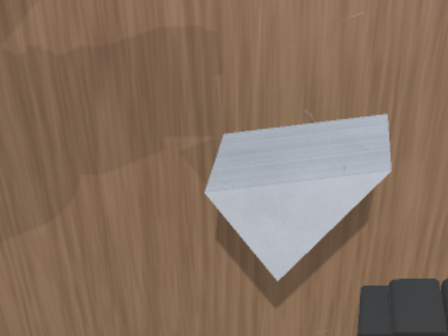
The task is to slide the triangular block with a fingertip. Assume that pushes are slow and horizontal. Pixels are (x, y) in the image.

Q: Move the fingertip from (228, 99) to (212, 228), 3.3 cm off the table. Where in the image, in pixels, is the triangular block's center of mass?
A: (294, 185)

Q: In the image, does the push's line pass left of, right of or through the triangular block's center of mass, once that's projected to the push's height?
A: Left of it

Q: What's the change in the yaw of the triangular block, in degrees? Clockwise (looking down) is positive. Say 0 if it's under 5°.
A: -46
